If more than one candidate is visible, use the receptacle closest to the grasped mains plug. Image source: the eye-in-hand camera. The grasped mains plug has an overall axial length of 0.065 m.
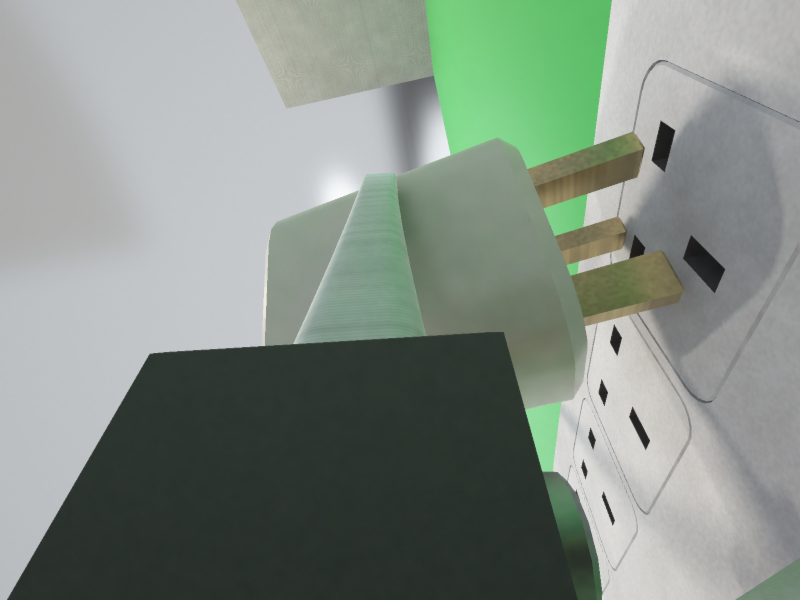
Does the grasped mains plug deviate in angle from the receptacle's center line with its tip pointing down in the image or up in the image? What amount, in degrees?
up, 8°

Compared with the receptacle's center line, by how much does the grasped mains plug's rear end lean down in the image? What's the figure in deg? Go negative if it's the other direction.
8

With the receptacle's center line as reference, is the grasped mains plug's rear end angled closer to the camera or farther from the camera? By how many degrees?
farther, 7°

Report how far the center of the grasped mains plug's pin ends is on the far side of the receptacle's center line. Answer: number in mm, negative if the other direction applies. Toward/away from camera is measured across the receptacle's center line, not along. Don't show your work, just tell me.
3

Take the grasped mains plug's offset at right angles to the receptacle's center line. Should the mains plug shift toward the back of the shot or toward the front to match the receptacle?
Toward the front

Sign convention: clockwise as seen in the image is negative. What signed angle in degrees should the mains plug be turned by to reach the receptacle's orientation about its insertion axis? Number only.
19

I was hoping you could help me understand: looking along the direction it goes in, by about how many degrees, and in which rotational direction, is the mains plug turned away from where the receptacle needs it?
19° clockwise

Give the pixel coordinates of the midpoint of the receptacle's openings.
x=675, y=235

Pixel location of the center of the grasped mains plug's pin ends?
x=652, y=238

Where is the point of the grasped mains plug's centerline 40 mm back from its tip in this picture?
x=430, y=303

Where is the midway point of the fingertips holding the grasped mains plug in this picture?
x=394, y=299

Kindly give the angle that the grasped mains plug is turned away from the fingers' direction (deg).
90°

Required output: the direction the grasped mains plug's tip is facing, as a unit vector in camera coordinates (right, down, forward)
[0.93, -0.28, -0.24]

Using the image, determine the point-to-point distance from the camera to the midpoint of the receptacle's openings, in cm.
8.0 cm

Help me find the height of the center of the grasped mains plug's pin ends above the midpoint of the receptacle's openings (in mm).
2 mm

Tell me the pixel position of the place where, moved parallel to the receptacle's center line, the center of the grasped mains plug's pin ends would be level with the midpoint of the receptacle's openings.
x=665, y=236

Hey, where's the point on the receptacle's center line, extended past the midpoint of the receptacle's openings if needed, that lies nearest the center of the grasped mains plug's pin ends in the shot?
x=662, y=237

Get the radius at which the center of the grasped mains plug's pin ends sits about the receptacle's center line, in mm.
3 mm
